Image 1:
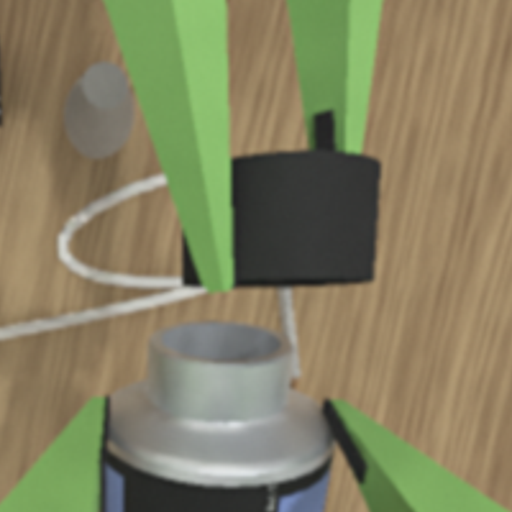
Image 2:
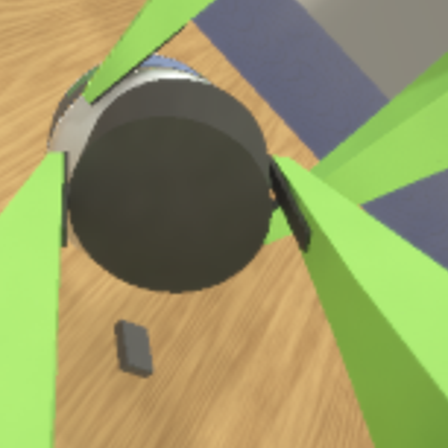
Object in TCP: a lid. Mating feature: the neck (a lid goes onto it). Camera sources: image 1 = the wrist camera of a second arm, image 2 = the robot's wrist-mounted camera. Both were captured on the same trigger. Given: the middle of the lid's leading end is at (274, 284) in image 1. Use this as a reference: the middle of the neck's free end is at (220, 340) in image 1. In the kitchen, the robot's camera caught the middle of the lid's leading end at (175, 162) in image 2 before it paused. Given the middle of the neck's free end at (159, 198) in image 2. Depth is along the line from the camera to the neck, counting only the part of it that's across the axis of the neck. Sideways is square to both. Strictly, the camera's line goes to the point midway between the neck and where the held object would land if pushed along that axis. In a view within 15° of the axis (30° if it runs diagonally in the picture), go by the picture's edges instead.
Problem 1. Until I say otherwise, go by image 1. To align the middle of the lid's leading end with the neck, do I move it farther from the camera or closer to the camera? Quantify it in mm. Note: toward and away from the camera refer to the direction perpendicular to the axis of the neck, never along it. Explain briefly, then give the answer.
Image 1: leading end at (274, 284), neck at (220, 340)
Image 2: leading end at (175, 162), neck at (159, 198)
Let g be the gap along the axis, d the offset away from image 1's camera, and s the offset to the right in image 1
s ≈ 12.3 mm
In image 1 it looks 14.0 mm out along the axis: 0.95 g + 0.3 d - 0.01 s = 14.0
In image 2 it looks 6.8 mm across the axis (right is positive): -0.99 d - 0.16 s = 6.8
Solving: g = 17.7 mm, d = -8.9 mm
Answer: farther, 8.9 mm

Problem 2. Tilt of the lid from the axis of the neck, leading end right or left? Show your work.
Leading end at (274, 284)
20 mm back along its center line: (277, 198)
If it were straight, that would be at (283, 197)
The difference has a component of 5.7 px left
At about 4.41 px/mm, that's 5.7 / 4.41 = 1.3 mm
Its tail end leans asin(1.3 / 20) = 4° that way, so its leading end points right
Answer: right

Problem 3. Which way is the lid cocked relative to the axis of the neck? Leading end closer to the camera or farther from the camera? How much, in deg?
closer, 15 deg

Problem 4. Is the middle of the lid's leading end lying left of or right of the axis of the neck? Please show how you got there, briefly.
Leading end at (274, 284), neck at (220, 340)
Gap along the axis ≈ 17.7 mm
Pushed straight on, it lands at (266, 353)
Its miss has a component of 47.5 px right
Scale that way ≈ 3.87 px/mm
Offset = 47.5 / 3.87 = 12.3 mm
Answer: right
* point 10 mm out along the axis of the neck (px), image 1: (222, 303)
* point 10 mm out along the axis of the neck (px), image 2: (163, 209)
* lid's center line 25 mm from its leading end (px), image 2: (166, 209)
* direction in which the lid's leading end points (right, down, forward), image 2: [0.24, -0.45, 0.86]
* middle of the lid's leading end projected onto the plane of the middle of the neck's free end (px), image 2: (166, 146)

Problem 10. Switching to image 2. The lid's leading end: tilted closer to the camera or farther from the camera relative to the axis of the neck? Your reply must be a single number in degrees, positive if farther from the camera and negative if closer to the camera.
-5

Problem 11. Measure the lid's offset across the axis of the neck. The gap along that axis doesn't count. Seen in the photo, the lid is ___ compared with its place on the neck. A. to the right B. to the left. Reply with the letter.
A

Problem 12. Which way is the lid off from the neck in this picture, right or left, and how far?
Right, 7.5 mm
